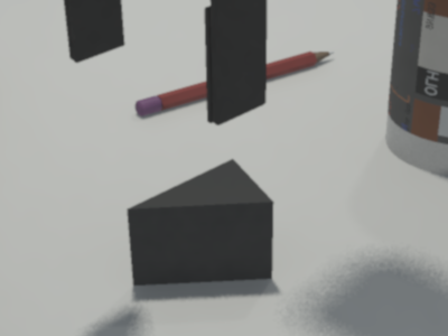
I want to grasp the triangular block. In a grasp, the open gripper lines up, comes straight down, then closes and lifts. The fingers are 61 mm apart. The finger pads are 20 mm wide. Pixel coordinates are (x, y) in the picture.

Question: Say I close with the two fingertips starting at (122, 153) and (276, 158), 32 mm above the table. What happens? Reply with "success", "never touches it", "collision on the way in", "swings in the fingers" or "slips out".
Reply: slips out
